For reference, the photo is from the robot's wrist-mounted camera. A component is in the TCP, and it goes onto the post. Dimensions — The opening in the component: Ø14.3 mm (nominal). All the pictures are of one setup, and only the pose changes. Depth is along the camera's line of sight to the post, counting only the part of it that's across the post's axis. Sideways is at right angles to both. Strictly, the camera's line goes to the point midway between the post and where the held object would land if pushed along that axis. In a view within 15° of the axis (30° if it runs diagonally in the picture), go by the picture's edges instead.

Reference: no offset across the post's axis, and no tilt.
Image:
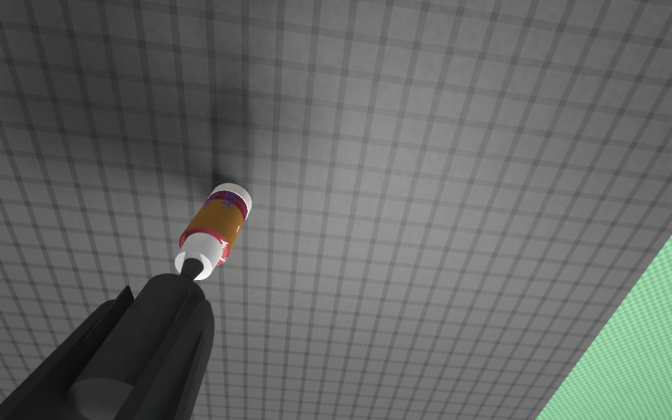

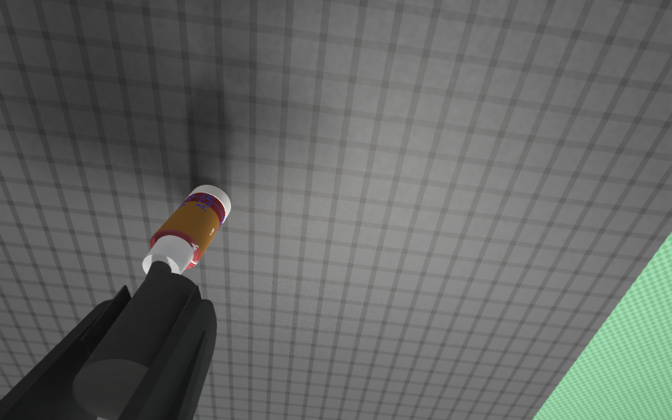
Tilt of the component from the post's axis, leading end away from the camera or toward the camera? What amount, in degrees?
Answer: 11.2° away
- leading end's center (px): (170, 297)
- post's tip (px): (151, 282)
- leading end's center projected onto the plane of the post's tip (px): (179, 283)
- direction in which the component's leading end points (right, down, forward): [-0.13, -0.37, 0.92]
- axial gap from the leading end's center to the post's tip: 5.8 mm

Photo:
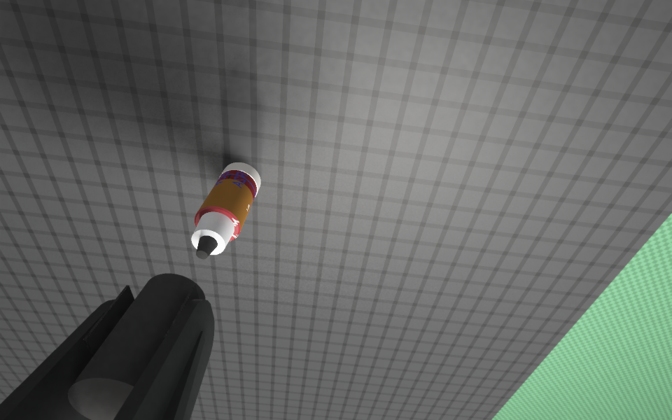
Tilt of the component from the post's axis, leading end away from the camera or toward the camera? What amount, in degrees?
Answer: 5.9° away
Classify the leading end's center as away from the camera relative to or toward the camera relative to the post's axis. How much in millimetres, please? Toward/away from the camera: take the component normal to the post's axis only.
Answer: 1.7 mm toward
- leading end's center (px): (175, 295)
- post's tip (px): (201, 254)
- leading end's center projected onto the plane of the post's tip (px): (200, 250)
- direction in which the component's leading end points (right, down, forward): [0.00, -0.49, 0.87]
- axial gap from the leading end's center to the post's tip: 19.0 mm

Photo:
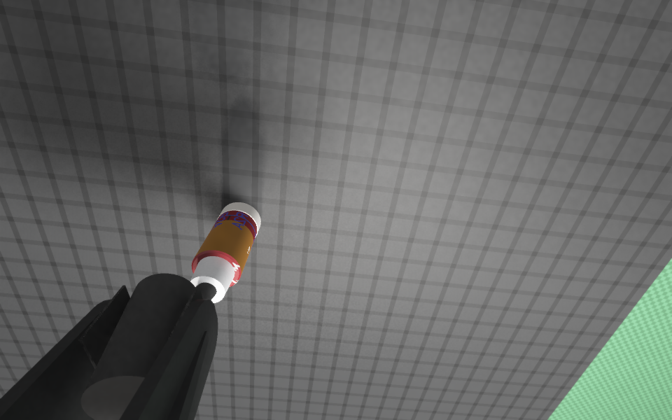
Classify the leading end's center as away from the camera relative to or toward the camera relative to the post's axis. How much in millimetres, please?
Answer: 3.3 mm toward
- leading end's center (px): (167, 295)
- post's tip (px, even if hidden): (199, 304)
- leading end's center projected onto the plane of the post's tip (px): (174, 285)
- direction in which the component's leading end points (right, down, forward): [-0.18, -0.48, 0.86]
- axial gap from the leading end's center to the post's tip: 4.4 mm

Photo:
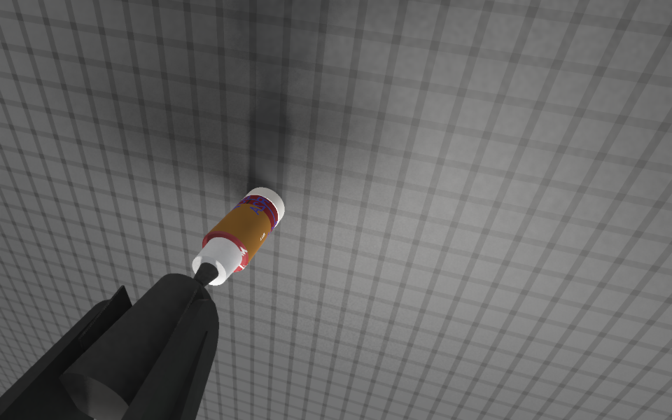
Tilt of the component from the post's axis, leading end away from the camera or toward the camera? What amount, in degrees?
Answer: 0.0°
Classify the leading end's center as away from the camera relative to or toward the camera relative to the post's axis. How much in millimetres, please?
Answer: 0.3 mm toward
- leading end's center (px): (186, 296)
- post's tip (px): (197, 284)
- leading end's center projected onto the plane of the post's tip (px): (197, 283)
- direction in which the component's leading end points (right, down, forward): [0.22, -0.47, 0.86]
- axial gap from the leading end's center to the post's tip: 5.5 mm
